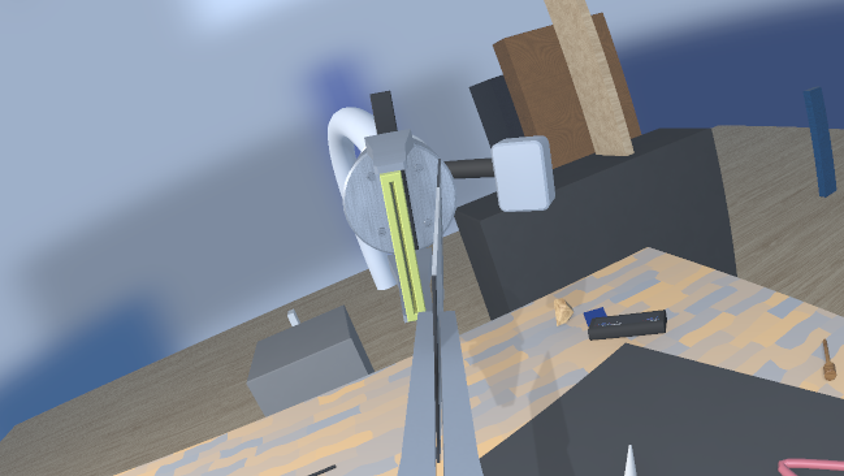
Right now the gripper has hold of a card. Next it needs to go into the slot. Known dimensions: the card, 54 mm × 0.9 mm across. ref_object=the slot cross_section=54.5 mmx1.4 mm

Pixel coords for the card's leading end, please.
[441, 229]
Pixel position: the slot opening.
[404, 250]
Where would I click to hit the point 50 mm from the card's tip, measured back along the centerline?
[439, 299]
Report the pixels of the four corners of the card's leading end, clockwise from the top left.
[438, 162], [440, 162], [443, 290], [441, 290]
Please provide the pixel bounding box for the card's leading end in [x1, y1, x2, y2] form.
[438, 162, 443, 290]
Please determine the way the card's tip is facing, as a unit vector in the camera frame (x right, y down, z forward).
[0.06, -0.48, 0.88]
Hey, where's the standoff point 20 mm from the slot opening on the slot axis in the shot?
[406, 266]
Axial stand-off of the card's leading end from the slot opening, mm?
11 mm
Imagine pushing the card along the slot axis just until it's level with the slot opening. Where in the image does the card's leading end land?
[438, 222]
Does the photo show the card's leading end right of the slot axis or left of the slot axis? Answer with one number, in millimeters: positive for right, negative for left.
15
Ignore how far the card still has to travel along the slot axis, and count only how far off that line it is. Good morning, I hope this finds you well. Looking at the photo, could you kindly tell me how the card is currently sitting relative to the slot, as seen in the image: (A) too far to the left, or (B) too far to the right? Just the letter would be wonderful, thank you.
B
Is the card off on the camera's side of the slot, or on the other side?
the camera's side
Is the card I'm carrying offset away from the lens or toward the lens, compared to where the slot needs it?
It's offset toward the lens.
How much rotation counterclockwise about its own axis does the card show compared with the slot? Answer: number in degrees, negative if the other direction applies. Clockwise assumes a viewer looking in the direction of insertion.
-7
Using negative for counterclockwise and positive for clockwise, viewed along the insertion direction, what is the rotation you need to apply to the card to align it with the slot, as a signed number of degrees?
-7°
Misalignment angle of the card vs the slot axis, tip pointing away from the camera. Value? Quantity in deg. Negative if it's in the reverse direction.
-7
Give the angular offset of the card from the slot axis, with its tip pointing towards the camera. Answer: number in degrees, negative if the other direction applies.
7
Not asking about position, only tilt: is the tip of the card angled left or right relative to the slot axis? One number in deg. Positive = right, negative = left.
8
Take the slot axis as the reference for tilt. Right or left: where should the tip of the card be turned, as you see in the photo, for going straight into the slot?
left
